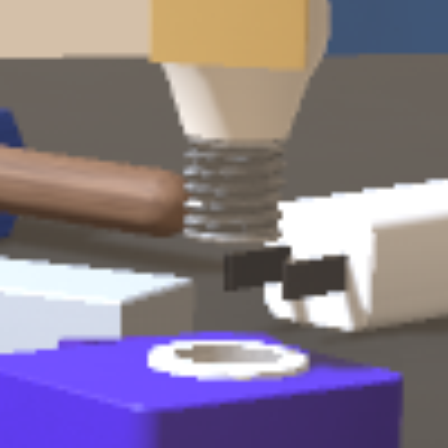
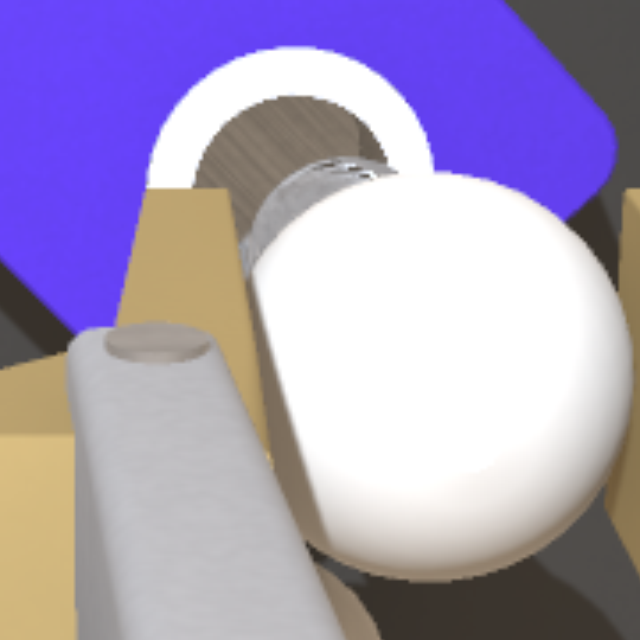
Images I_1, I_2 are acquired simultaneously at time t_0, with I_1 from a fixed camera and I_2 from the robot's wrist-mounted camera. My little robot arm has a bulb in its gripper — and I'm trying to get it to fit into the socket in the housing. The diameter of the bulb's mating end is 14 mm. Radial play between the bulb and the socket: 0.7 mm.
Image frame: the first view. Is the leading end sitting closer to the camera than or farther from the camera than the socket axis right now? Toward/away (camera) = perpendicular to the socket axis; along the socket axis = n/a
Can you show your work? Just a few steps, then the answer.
The first view: leading end at (232,237), socket at (228,355)
The second view: leading end at (341,249), socket at (292,194)
Let g be the gap along the axis, d the offset away from the first view's camera, and s the offset to the right in the first view
s ≈ 0.1 mm
In the first view it looks 16.0 mm out along the axis: 0.98 g + 0.18 d = 16.0
In the second view it looks 0.8 mm across the axis (right is positive): 0.87 d - 0.49 s = 0.8
Solving: g = 16.1 mm, d = 1.0 mm
Final answer: Farther
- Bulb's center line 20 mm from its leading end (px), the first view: (237,89)
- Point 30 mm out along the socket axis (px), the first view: (235,135)
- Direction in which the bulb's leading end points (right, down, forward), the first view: [-0.04, 0.97, 0.26]
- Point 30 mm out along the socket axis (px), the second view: (362,304)
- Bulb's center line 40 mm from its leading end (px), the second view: (465,435)
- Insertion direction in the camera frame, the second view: [-0.09, -0.29, 0.95]
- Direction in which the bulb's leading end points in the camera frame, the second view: [-0.09, -0.29, 0.95]
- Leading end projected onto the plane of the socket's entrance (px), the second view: (305,194)
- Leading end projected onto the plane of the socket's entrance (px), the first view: (229,353)
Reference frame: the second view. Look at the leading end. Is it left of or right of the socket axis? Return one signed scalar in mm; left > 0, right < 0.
-1.0
